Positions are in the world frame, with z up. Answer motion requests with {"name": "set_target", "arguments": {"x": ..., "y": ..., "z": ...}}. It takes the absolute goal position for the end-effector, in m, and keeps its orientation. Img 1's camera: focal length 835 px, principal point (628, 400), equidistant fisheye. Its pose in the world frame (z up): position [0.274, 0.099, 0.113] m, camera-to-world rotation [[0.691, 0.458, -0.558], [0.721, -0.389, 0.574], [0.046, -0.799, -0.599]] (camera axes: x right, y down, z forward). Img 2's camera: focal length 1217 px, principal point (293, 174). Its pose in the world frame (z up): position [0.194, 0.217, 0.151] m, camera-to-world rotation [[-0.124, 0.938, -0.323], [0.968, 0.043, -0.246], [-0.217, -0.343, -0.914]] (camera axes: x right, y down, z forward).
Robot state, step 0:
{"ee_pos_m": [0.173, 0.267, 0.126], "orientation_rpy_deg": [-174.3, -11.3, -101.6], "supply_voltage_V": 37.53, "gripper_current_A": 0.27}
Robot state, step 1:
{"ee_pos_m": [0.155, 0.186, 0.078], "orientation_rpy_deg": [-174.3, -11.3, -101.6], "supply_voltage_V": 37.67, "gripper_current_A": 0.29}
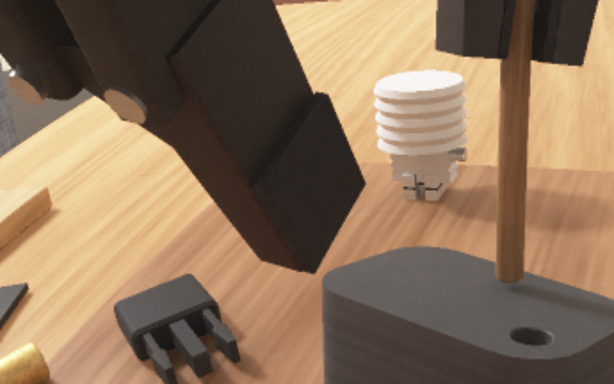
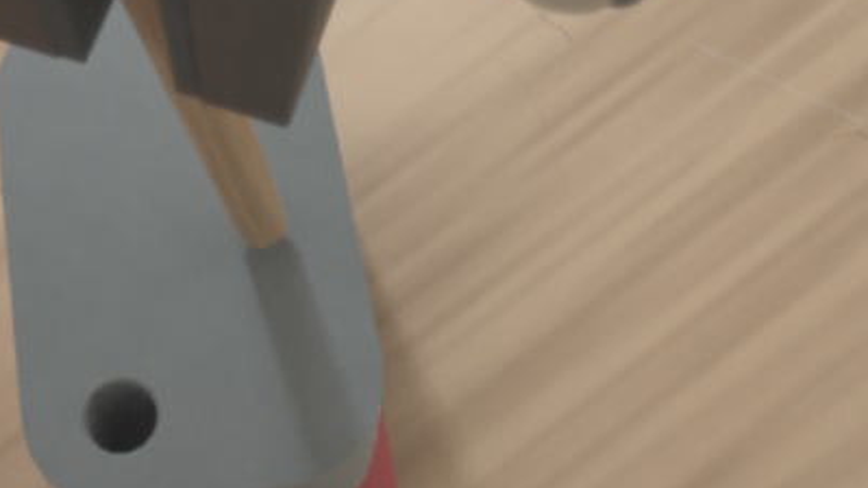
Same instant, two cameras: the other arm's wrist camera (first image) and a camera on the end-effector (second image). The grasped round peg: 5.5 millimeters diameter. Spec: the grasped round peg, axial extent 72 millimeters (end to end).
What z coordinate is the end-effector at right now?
0.078
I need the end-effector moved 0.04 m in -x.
{"name": "set_target", "arguments": {"x": 0.115, "y": 0.186, "z": 0.078}}
